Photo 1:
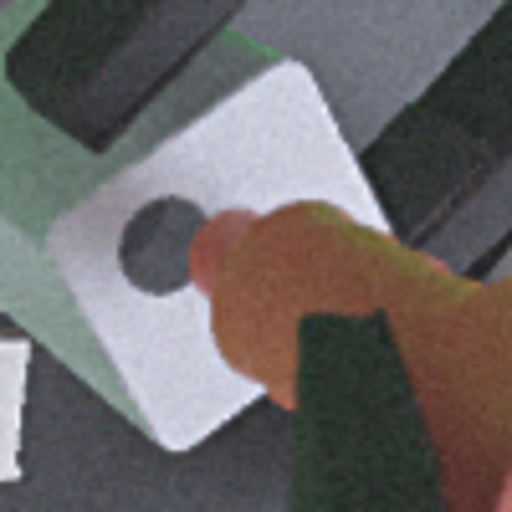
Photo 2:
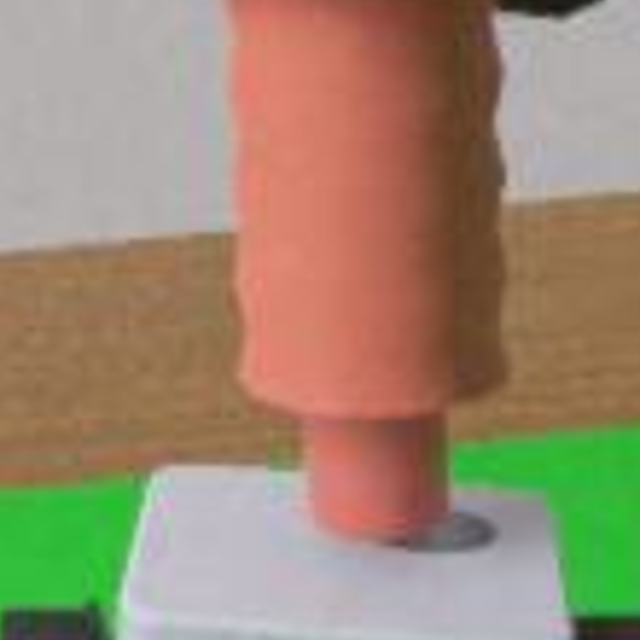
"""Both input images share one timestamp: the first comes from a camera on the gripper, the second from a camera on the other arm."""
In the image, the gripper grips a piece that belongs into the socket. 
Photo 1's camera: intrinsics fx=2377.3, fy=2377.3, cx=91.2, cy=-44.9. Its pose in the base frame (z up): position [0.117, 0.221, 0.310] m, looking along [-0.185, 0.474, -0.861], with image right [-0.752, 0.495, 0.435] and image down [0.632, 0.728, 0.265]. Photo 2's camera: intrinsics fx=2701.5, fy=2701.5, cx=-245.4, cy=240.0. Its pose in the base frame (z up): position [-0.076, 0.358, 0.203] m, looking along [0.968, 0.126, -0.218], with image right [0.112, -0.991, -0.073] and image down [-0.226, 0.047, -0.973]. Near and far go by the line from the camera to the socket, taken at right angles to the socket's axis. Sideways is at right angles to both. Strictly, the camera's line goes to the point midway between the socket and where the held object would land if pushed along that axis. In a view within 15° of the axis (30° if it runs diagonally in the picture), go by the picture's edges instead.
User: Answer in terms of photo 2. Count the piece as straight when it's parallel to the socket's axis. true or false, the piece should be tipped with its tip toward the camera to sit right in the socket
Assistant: true

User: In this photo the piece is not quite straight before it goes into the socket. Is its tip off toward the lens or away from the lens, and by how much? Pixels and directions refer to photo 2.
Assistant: Away from the lens, 3°

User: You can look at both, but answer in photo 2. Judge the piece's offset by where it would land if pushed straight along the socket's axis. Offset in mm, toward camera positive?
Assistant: 4 mm

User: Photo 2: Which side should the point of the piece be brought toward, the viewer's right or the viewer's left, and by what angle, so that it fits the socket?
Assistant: The viewer's left, 5°

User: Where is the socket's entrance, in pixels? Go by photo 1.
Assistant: [165, 246]

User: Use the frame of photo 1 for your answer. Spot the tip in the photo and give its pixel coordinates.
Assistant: [228, 252]

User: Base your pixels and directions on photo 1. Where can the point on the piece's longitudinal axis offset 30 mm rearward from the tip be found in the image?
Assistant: [445, 388]

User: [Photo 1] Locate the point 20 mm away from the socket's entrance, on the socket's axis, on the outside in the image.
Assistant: [278, 323]

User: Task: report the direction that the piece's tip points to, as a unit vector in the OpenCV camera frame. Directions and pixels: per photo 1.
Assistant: [-0.49, -0.23, 0.84]

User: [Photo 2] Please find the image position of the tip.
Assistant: [378, 516]

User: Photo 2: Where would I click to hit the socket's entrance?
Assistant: [426, 527]

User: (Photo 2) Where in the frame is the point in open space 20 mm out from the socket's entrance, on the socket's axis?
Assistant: [448, 221]

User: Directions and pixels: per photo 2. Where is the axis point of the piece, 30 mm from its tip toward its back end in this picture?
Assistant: [362, 44]

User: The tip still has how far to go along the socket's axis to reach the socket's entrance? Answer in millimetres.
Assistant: 2 mm

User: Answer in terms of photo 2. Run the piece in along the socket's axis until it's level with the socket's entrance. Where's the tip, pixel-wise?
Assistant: [376, 545]

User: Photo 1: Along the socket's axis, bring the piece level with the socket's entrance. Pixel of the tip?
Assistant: [218, 246]

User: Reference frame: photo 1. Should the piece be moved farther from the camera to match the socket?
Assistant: No

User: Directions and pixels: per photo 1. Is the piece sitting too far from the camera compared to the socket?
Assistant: Yes
